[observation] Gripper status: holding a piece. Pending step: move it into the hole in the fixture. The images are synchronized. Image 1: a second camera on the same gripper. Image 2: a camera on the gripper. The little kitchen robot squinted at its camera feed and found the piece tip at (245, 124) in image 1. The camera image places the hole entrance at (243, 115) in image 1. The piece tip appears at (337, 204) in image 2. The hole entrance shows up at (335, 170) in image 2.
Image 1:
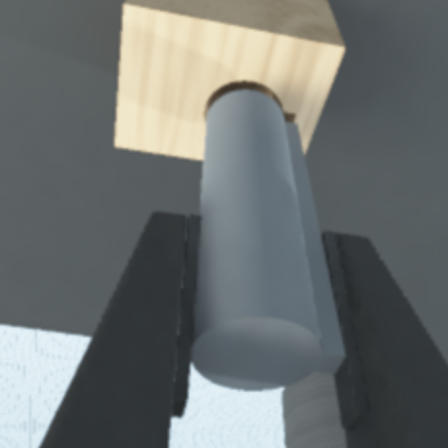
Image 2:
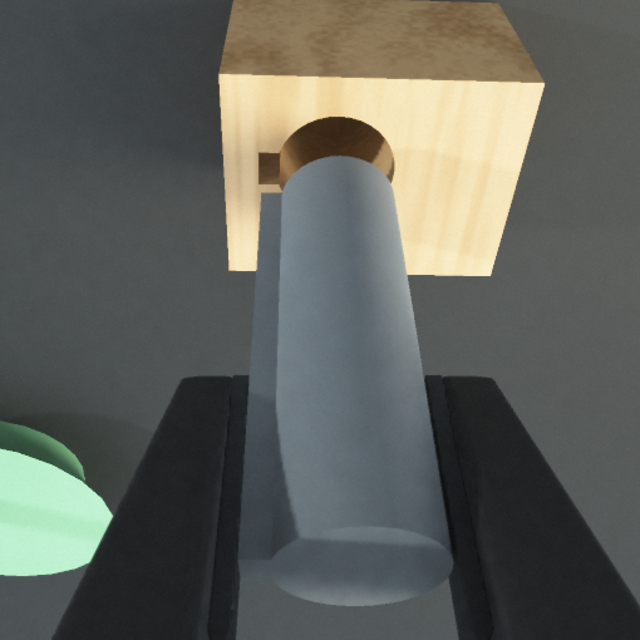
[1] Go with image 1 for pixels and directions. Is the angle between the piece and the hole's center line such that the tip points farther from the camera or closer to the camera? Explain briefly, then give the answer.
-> Tip at (245, 124)
50 mm back along its center line: (252, 275)
If it were straight, that would be at (250, 282)
The difference has a component of 7.2 px closer to the camera
At about 3.44 px/mm, that's 7.2 / 3.44 = 2.1 mm
Its tail end leans asin(2.1 / 50) = 2° that way, so its tip points farther from the camera
So: farther
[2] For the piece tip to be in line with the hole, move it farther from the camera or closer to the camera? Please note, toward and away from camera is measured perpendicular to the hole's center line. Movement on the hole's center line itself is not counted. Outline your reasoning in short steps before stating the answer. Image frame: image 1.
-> Image 1: tip at (245, 124), hole at (243, 115)
Image 2: tip at (337, 204), hole at (335, 170)
Let g be the gap along the axis, d the offset away from image 1's camera, and s the offset to the right in image 1
s ≈ 0.3 mm
In image 1 it looks 2.5 mm out along the axis: 0.56 g + 0.83 d = 2.5
In image 2 it looks 6.0 mm out along the axis: 0.53 g - 0.84 d + 0.1 s = 6.0
Solving: g = 7.8 mm, d = -2.2 mm
So: farther
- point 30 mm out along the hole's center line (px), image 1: (245, 189)
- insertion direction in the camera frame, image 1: [0.00, -0.65, 0.76]
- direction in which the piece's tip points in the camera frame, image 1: [-0.01, -0.61, 0.79]
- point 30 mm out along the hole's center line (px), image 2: (342, 277)
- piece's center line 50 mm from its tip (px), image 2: (352, 445)
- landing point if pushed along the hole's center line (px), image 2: (335, 180)
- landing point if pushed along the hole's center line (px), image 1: (244, 108)
